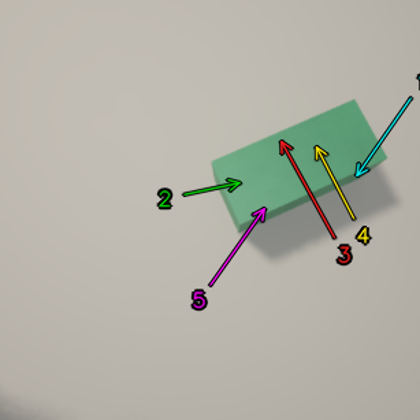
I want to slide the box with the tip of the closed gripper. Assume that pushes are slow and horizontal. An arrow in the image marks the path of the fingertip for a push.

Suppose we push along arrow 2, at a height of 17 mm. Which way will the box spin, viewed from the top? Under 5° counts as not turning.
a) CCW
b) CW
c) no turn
c
